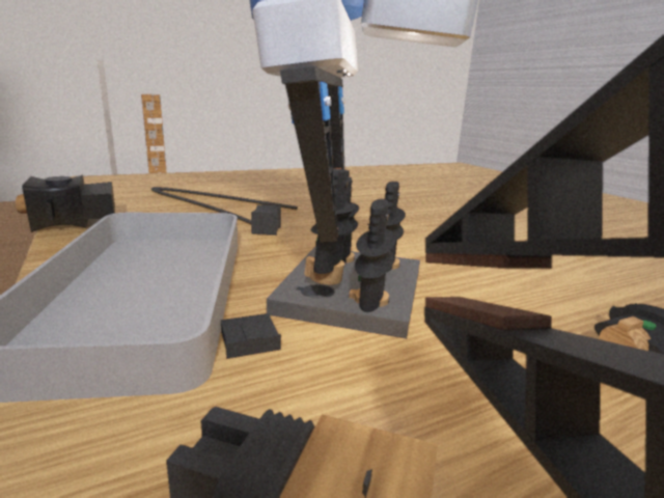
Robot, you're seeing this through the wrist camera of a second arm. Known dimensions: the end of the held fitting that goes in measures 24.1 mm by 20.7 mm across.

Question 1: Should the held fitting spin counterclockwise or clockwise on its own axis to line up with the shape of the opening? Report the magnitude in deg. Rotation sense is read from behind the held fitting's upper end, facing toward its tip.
Counterclockwise, 3°
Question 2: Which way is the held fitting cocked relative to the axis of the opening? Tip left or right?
Left
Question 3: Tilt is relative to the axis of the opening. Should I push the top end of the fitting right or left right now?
Left
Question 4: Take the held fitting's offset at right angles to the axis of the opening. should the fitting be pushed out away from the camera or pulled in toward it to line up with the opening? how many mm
pulled in toward the camera, 2.6 mm
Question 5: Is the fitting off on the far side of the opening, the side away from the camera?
Yes
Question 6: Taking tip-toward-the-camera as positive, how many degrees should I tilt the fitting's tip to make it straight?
-5 degrees
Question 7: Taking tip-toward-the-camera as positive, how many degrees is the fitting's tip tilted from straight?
5 degrees
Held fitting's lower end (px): (325, 279)
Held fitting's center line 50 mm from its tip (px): (336, 201)
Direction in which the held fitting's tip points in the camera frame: [-0.13, 0.96, 0.24]
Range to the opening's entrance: 27.4 cm
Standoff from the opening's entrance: 6.8 mm
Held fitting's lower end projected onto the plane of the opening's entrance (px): (325, 288)
